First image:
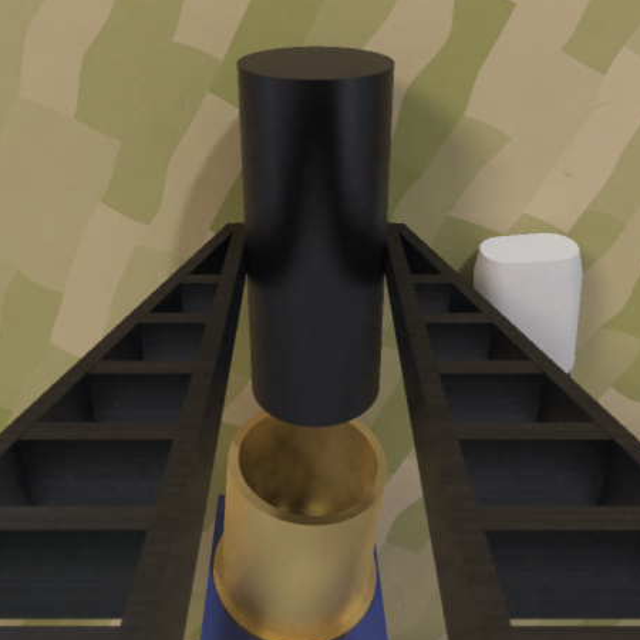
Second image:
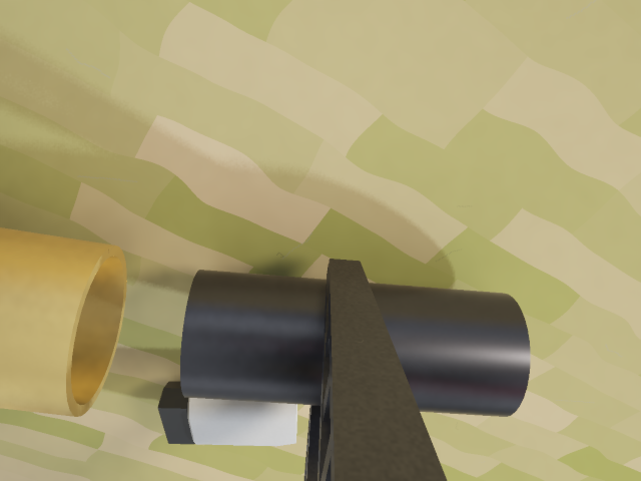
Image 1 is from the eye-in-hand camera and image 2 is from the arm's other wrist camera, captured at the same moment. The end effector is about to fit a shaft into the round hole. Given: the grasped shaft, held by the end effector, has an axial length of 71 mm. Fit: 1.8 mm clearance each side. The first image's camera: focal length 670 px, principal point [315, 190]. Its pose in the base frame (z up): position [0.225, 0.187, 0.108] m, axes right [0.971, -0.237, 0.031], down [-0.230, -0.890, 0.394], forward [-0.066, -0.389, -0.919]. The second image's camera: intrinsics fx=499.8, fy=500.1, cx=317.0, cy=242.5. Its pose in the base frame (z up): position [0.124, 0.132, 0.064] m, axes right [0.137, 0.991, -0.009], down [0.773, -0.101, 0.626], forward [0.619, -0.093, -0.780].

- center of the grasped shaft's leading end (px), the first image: [315, 381]
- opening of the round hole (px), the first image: [308, 457]
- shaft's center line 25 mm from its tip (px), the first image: [315, 283]
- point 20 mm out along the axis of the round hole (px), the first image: [316, 387]
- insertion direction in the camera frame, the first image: [-0.10, 0.92, 0.39]
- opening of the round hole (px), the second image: [101, 328]
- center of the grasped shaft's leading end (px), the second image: [194, 332]
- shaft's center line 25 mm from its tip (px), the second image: [305, 339]
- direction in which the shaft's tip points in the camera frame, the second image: [-0.99, -0.08, -0.06]
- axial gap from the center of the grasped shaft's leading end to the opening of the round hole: 0.0196 m
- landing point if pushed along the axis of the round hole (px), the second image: [104, 319]
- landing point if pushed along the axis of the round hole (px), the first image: [307, 449]
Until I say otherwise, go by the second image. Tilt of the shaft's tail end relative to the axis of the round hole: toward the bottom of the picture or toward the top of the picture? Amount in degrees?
4 degrees up
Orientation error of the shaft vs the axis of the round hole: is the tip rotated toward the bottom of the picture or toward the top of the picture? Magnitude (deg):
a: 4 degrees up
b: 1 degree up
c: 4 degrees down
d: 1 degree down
c
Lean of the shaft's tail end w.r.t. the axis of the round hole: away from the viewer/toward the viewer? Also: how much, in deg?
4 degrees toward
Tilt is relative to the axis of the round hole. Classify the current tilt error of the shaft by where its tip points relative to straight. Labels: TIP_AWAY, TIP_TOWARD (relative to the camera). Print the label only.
TIP_AWAY
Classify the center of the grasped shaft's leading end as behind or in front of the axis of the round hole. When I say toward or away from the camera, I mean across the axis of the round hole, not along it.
behind
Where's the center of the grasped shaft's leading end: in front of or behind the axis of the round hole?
behind
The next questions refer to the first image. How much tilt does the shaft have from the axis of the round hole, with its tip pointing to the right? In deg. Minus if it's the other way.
6
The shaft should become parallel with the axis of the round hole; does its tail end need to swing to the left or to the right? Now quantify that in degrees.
6 degrees right
